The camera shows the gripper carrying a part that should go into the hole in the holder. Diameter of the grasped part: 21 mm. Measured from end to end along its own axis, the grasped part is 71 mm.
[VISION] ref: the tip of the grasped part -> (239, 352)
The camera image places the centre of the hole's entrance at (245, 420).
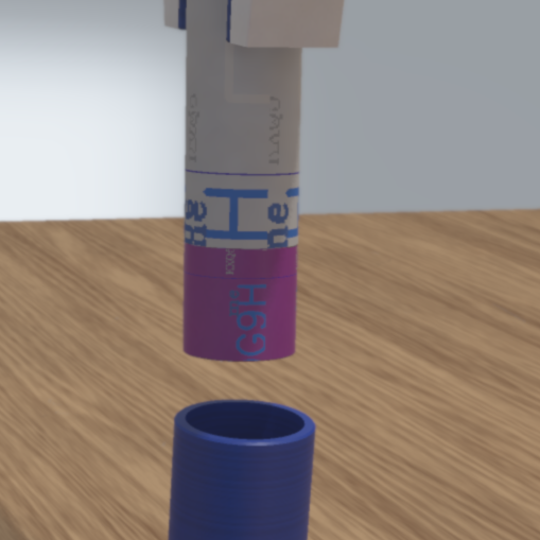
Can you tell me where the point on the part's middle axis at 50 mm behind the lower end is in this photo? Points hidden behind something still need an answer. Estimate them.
(243, 82)

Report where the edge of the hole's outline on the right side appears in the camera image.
(304, 423)

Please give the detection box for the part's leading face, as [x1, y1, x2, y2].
[183, 342, 295, 362]

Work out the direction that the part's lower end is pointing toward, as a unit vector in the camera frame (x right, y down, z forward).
[-0.03, 0.99, 0.15]

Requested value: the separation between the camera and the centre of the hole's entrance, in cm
29.0 cm

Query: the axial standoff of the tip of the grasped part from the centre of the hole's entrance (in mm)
11.2 mm

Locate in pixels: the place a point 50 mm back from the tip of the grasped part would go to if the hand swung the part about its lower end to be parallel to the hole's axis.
(255, 84)

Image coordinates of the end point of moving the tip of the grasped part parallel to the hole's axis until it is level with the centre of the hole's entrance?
(235, 409)

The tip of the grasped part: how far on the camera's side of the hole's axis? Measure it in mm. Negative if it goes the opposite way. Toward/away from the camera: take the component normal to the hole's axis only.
-5.9

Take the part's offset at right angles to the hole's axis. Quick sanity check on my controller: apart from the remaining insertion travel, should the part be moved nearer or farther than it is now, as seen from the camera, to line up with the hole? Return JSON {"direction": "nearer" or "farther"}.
{"direction": "nearer"}

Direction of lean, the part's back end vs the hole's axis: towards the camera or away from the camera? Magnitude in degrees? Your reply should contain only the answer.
away, 5 degrees

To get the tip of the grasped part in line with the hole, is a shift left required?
no

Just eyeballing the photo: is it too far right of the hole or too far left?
It's too far left.

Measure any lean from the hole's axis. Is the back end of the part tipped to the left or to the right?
left

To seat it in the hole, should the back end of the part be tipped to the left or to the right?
right
